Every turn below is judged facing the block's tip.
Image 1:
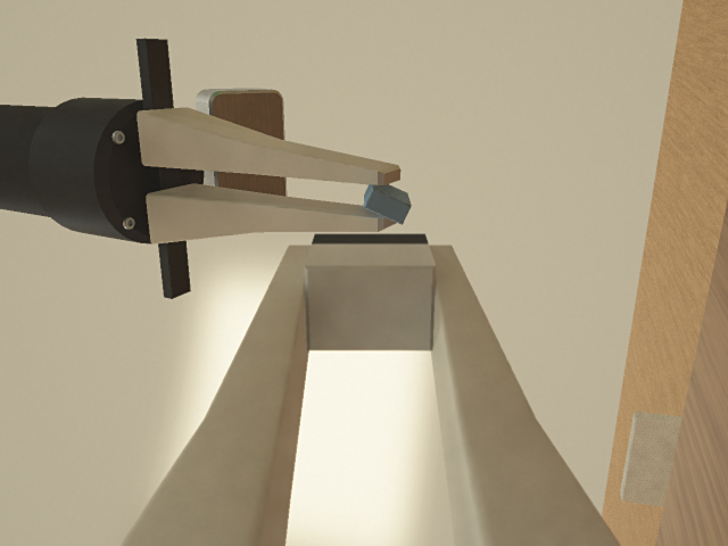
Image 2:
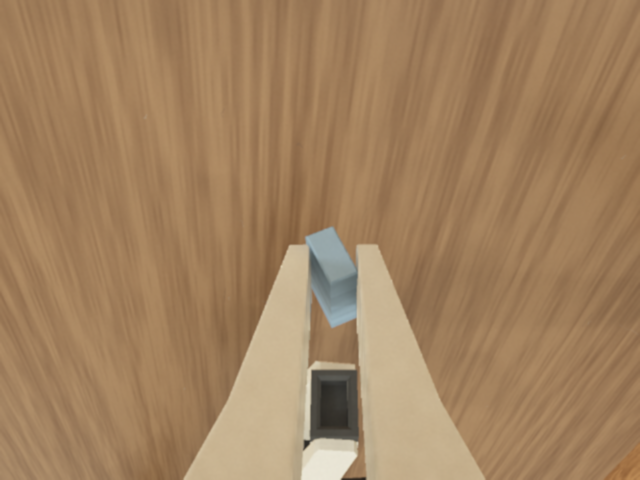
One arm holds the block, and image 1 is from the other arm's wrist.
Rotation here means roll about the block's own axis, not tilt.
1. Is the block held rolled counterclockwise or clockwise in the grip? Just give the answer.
Clockwise
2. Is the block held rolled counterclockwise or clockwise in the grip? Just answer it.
Clockwise
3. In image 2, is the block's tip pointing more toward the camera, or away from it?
Away
